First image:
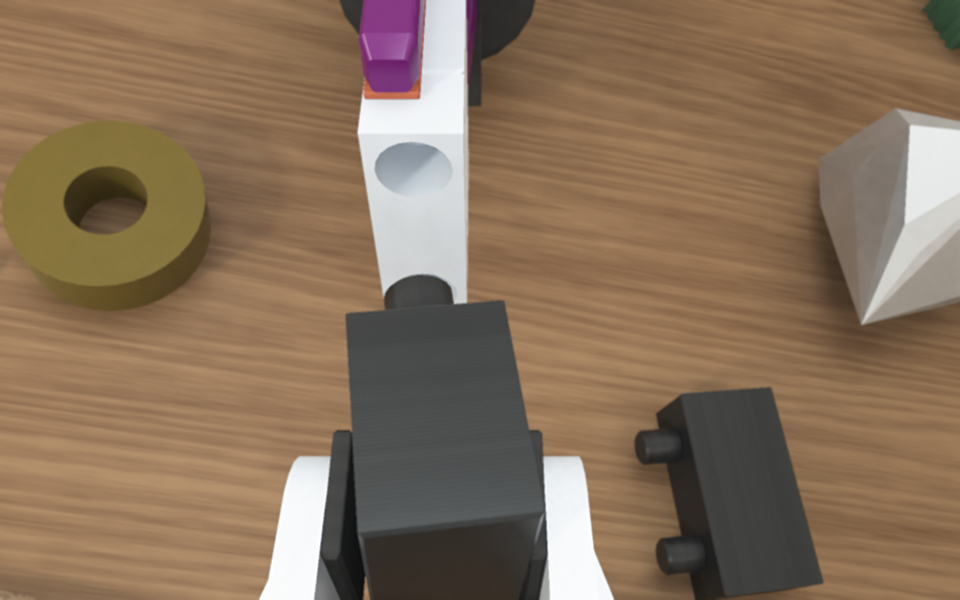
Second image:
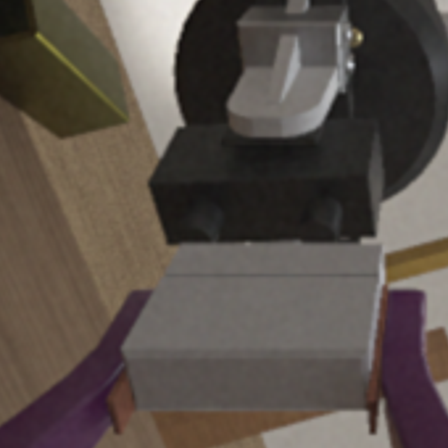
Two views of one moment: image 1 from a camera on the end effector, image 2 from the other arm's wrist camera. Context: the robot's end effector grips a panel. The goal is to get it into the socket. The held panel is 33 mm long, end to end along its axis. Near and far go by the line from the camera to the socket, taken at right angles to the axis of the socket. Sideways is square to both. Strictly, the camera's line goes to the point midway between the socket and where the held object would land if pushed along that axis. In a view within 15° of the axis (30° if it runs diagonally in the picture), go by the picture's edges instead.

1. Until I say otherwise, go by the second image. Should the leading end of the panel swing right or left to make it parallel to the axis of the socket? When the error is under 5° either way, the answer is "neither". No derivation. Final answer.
neither
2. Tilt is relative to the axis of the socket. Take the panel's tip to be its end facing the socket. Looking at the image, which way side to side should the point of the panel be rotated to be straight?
Left
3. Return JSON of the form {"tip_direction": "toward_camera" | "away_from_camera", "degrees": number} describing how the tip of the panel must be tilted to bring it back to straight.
{"tip_direction": "toward_camera", "degrees": 7}
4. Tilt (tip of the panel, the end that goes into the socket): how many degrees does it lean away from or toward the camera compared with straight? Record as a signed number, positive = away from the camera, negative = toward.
7°
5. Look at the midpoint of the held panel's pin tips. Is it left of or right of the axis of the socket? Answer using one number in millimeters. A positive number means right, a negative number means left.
-7
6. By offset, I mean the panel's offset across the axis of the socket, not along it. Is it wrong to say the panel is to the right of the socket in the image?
Yes
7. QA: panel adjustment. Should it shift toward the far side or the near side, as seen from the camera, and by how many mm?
Near side, 3 mm
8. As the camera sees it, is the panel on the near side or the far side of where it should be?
the far side
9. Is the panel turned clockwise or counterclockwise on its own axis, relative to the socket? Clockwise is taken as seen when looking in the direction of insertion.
Clockwise
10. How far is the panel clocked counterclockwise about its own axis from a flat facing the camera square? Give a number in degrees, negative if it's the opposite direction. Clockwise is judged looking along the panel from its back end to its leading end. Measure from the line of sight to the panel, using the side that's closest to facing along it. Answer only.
-24
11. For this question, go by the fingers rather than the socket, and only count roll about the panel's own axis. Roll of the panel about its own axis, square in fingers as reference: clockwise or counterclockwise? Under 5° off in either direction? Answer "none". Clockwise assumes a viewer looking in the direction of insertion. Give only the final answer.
none
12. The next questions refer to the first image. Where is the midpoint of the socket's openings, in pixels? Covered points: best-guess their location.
(419, 237)
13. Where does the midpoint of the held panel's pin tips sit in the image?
(418, 349)
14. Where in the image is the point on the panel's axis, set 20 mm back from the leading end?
(435, 493)
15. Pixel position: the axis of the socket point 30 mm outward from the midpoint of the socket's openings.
(408, 447)
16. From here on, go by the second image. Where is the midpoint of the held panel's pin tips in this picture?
(255, 239)
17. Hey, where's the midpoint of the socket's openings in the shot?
(284, 271)
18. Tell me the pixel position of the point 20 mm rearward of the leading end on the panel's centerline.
(273, 182)
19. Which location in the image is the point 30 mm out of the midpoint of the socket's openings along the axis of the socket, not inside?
(309, 198)
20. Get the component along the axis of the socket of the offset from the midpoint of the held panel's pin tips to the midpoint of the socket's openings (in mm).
12
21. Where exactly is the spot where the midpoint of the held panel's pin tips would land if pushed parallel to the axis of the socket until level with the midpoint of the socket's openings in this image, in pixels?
(242, 271)
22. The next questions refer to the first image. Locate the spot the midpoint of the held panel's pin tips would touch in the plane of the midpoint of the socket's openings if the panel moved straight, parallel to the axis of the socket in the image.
(422, 274)
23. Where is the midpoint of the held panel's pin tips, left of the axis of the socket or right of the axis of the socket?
Right
